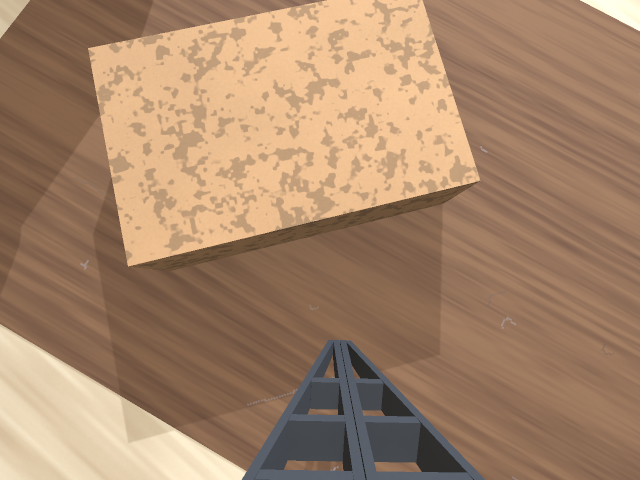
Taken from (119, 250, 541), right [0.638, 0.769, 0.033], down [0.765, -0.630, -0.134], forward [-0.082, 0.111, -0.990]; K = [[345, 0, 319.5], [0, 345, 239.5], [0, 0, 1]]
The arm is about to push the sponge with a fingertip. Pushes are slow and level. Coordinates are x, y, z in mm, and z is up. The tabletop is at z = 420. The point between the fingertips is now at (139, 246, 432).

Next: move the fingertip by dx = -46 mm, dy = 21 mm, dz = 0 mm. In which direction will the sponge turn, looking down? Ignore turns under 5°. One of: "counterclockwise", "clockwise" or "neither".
neither
